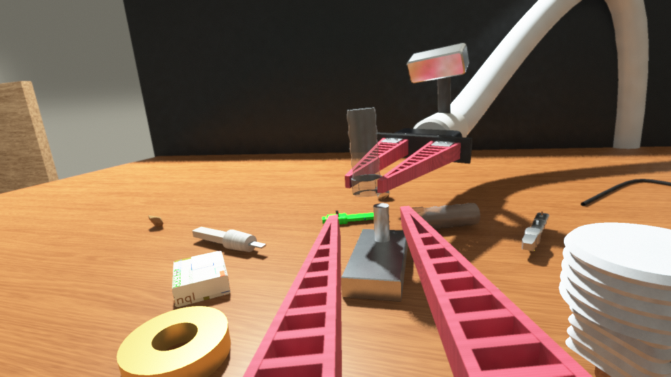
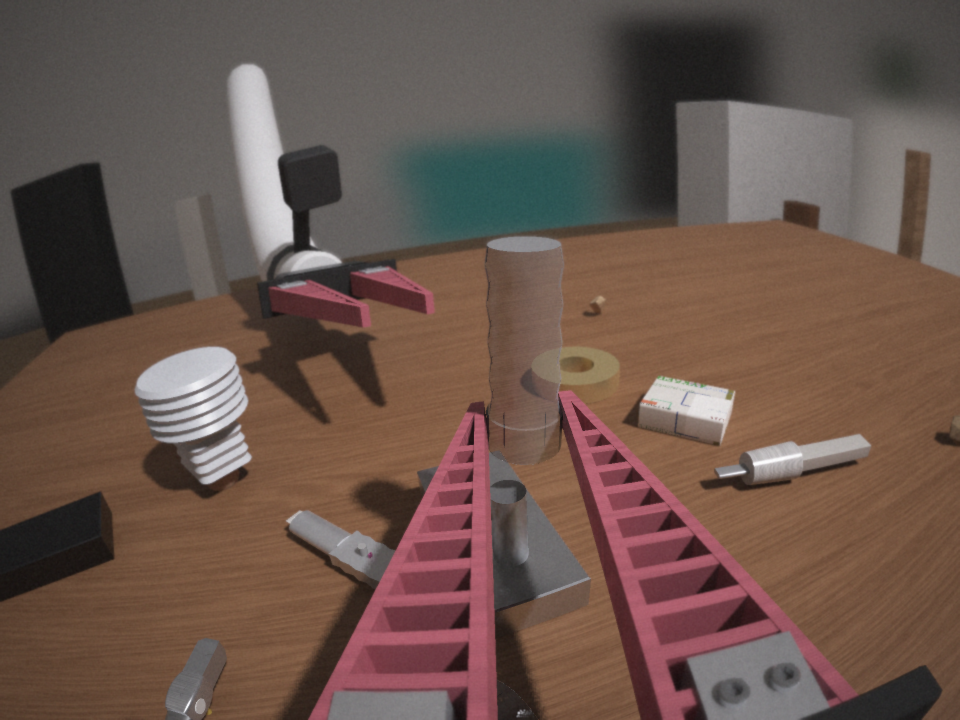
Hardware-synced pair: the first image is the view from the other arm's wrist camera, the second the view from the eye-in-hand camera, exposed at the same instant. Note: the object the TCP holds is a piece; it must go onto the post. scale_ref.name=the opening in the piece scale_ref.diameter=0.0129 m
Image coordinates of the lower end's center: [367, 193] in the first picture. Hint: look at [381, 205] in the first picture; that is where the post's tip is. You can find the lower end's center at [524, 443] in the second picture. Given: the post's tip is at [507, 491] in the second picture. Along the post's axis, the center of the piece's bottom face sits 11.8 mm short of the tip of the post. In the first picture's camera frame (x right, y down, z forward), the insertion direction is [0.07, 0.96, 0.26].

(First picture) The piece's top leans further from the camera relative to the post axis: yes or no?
Yes

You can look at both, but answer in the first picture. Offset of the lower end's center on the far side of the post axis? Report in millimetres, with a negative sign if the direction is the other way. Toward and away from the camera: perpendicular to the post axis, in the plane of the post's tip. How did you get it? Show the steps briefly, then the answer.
The first picture: lower end at [367, 193], post at [381, 205]
The second picture: lower end at [524, 443], post at [507, 491]
Let g be the gap along the axis, d the offset away from the first picture's camera, and s the offset to the right in the first picture
s ≈ -9.6 mm
In the first picture it looks 9.8 mm out along the axis: 0.95 g + 0.31 d + 0.01 s = 9.8
In the second picture it looks 14.6 mm out along the axis: 0.78 g - 0.56 d - 0.29 s = 14.6
Solving: g = 11.9 mm, d = -4.5 mm
Final answer: -4.5

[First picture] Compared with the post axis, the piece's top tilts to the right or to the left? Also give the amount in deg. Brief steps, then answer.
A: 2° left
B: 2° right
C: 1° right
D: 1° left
Lower end at [367, 193]
50 mm back along its center line: [362, 126]
If it were straight, that would be at [364, 126]
The difference has a component of 2.5 px to the left
At about 1.39 px/mm, that's 2.5 / 1.39 = 1.8 mm
Its top leans asin(1.8 / 50) = 2° that way, so its lower end points to the right
Final answer: A
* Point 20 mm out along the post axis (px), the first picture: [380, 180]
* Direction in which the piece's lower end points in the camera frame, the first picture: [0.10, 0.97, 0.23]
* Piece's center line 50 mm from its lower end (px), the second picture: [524, 288]
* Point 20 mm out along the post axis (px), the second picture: [503, 438]
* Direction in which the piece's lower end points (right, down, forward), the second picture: [0.04, 0.90, 0.43]
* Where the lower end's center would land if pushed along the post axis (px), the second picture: [525, 473]
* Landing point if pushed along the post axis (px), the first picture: [368, 207]
